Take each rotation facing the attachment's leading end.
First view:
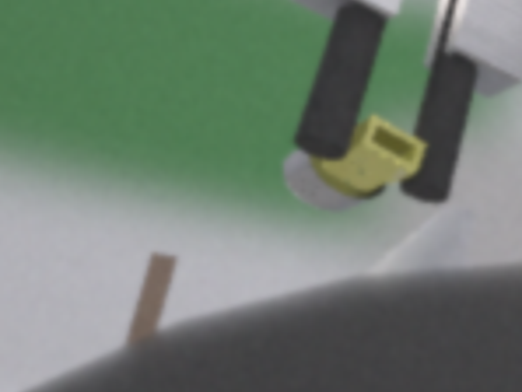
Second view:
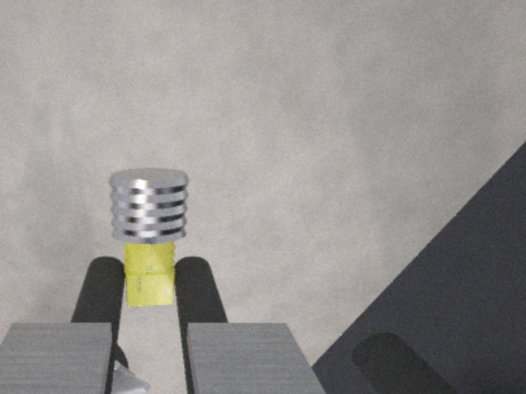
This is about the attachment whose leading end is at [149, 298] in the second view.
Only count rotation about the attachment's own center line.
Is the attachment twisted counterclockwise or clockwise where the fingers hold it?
Clockwise
